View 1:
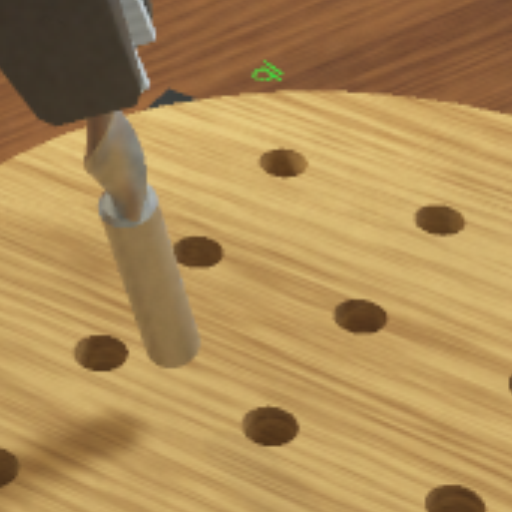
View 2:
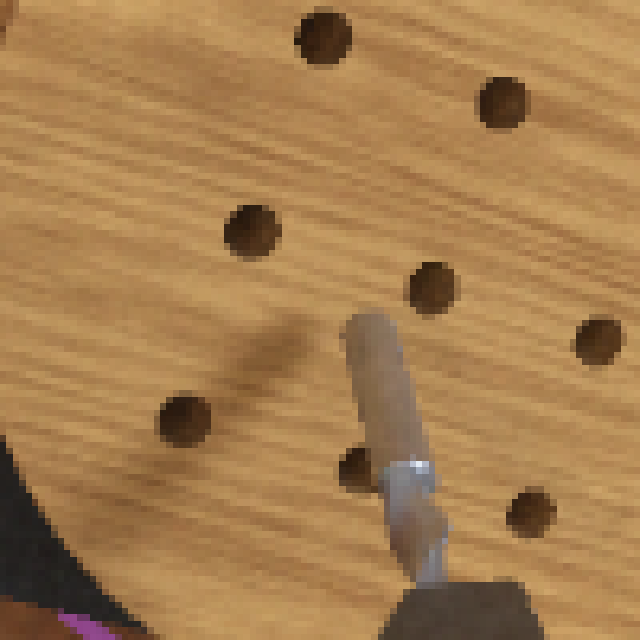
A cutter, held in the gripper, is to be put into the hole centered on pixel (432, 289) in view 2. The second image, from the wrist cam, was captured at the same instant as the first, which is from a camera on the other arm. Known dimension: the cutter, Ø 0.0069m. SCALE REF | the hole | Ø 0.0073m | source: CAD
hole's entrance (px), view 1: (270, 426)
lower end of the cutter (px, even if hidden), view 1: (173, 347)
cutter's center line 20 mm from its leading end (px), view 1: (144, 255)
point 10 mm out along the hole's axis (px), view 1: (274, 366)
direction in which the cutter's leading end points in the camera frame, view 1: [0.21, 0.65, 0.73]
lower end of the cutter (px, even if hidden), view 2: (367, 330)
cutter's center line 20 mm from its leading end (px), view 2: (392, 428)
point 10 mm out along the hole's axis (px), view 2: (459, 309)
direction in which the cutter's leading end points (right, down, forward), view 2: [-0.21, -0.51, 0.83]
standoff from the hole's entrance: 11.7 mm
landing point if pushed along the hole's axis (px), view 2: (339, 304)
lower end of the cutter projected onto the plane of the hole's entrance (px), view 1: (171, 417)
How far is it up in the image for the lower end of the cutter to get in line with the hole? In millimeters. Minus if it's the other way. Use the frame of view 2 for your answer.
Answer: 0.7
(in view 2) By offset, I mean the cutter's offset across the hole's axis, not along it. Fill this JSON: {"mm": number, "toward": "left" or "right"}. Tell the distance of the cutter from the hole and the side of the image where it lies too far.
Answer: {"mm": 12.5, "toward": "left"}
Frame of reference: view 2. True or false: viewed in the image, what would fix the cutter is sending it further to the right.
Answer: True
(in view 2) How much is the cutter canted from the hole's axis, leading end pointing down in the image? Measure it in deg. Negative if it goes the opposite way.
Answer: -17
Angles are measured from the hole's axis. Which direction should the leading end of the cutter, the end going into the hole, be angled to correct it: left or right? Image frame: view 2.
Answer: left
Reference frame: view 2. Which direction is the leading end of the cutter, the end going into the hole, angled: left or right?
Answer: right
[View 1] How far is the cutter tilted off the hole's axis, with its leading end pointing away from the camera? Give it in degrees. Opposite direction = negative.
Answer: 17
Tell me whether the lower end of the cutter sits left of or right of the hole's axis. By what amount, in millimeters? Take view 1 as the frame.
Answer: 12.5 mm left
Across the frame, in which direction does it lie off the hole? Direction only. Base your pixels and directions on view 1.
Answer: left
